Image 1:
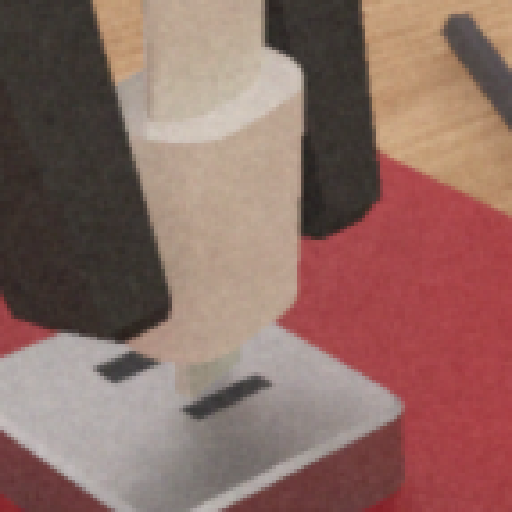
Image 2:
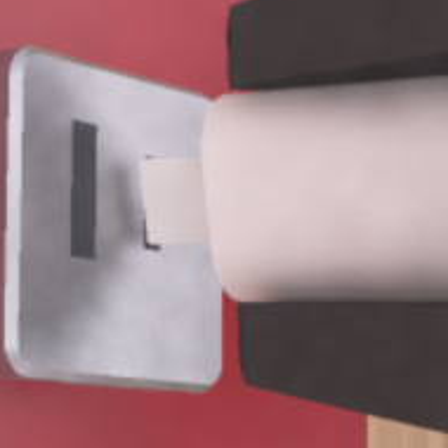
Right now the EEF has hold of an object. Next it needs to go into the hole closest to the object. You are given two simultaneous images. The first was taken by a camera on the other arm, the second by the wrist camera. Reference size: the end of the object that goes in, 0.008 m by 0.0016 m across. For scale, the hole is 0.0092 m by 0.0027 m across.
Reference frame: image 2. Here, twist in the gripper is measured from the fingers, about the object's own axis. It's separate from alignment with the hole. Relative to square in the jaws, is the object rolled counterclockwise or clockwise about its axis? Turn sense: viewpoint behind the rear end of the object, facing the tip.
counterclockwise
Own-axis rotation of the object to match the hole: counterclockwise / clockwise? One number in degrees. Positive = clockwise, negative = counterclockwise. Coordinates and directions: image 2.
13.9
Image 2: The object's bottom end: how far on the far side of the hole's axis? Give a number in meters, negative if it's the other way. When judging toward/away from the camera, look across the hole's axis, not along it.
-0.002
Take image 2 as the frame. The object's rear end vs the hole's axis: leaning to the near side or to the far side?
far side
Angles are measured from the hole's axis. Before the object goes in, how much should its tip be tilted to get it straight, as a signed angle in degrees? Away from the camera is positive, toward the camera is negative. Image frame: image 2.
+6.7°
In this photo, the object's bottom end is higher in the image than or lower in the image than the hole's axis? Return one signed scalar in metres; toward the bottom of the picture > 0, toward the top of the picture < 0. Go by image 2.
0.000
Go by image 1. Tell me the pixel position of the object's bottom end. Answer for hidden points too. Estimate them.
[209, 377]
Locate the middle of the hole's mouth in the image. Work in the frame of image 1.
[227, 396]
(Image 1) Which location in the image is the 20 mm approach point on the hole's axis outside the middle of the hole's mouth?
[210, 207]
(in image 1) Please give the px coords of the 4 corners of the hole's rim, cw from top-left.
[179, 409], [256, 373], [274, 384], [197, 420]
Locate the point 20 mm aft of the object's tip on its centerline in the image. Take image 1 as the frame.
[207, 197]
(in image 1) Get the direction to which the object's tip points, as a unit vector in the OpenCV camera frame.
[-0.14, 0.73, 0.67]
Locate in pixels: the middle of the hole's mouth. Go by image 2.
[152, 203]
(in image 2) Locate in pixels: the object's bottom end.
[147, 201]
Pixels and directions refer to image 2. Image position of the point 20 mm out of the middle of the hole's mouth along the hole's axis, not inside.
[362, 191]
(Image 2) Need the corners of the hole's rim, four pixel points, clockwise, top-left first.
[144, 154], [161, 158], [160, 251], [143, 248]
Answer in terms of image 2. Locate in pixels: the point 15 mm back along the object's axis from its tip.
[311, 194]
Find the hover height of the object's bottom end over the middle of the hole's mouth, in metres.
0.001
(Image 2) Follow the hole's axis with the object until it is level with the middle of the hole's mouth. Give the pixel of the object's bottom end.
[137, 201]
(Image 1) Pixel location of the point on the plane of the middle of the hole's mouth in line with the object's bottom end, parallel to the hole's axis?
[210, 386]
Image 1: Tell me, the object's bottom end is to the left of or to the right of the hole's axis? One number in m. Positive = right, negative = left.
-0.002
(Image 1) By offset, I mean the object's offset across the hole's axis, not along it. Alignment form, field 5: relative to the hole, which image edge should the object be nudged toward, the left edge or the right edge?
Right edge
